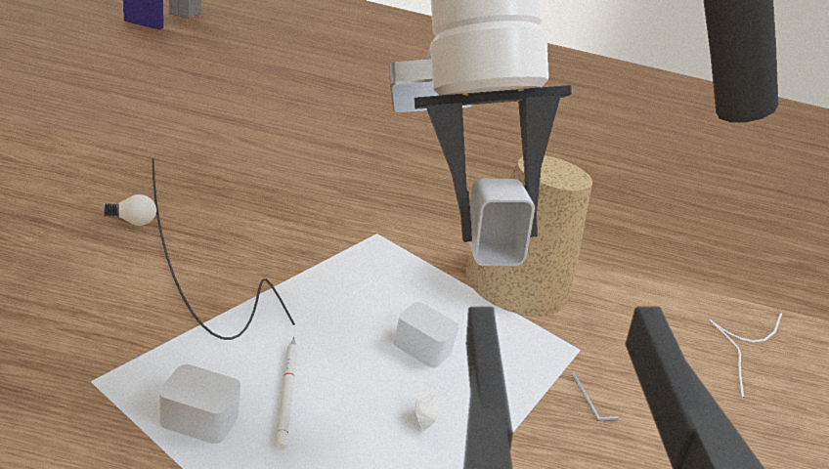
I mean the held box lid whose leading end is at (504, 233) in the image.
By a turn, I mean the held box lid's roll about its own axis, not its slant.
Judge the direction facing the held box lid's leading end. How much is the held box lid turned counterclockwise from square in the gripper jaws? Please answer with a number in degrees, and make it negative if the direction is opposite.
-7
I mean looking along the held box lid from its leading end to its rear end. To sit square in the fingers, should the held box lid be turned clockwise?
No
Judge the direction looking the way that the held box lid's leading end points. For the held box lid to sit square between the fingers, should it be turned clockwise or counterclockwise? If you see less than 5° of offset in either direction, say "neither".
Clockwise
